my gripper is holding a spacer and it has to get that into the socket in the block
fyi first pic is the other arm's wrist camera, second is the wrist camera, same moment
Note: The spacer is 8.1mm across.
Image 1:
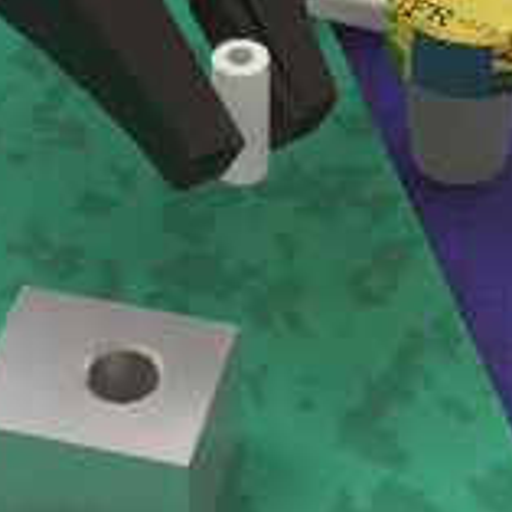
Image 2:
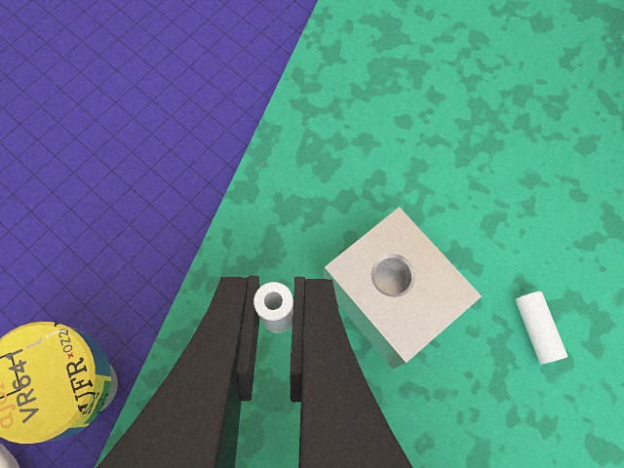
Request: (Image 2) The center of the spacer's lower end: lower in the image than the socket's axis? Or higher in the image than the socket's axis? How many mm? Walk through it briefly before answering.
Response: Leading end at [278, 316], socket at [393, 275]
Gap along the axis ≈ 13.4 mm
Pushed straight in, it lands at [280, 324]
Its miss has a component of 49.0 px down in the image
Scale that way ≈ 3.69 px/mm
Offset = 49.0 / 3.69 = 13.3 mm
=> 13.3 mm lower

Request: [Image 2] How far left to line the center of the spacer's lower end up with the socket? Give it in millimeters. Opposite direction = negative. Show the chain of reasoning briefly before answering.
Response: Leading end at [278, 316], socket at [393, 275]
Gap along the axis ≈ 13.4 mm
Pushed straight in, it lands at [280, 324]
Its miss has a component of 113.2 px left
Scale that way ≈ 3.73 px/mm
Offset = 113.2 / 3.73 = 30.3 mm
=> -30.3

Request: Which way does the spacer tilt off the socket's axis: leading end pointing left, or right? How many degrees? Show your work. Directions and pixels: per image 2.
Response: Leading end at [278, 316]
20 mm back along its center line: [273, 301]
If it were straight, that would be at [273, 301]
The difference has a component of 0.0 px left
At about 4.82 px/mm, that's 0.0 / 4.82 = 0.0 mm
Its top leans asin(0.0 / 20) = 0° that way
=> 0°
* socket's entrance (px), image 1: [122, 372]
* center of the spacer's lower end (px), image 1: [241, 166]
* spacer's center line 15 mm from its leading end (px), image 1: [240, 86]
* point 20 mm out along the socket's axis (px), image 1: [116, 270]
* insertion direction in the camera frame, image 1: [0.01, 0.70, 0.72]
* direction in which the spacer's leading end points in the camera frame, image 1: [0.01, 0.70, 0.72]
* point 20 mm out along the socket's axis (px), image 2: [405, 256]
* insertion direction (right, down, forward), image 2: [0.00, 0.30, 0.96]
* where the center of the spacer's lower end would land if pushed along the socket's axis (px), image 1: [241, 233]
